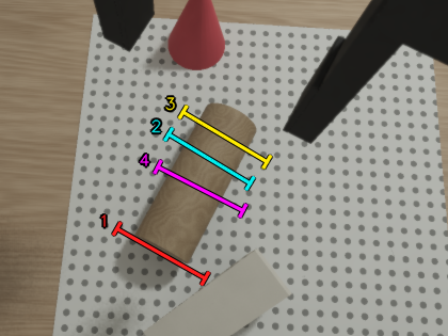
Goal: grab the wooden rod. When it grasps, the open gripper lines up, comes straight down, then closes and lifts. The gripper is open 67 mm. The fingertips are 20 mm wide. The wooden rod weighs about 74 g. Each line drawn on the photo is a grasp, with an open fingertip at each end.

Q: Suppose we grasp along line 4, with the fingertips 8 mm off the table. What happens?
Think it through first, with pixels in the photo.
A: Open fingertips: (157, 166) and (243, 210)
Way in: clear.
The fingers overlap it by 32 mm from their tips.
Width at the pads: 39 mm
Once gripped, the pads press on it head-on.
Weight: about 74 g
Center of mass: (197, 182), 0 mm horizontally from the middle of where it's gripped
The pads can hold that.
Answer: It's held firmly, and lifts cleanly.
